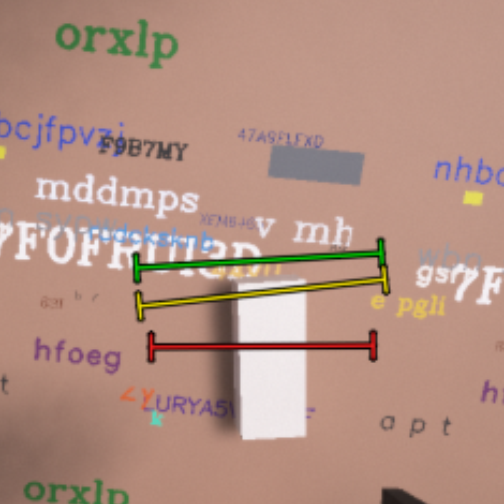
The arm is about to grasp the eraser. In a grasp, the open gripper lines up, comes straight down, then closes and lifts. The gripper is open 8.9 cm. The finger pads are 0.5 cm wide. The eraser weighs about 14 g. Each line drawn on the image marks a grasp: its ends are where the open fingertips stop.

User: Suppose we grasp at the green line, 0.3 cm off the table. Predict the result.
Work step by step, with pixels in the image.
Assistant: Open fingertips: (136, 267) and (381, 253)
Way in: clear.
Between the pads: nothing. They close 0.4 cm to the side of it.
Answer: The fingers miss it, and close on air.
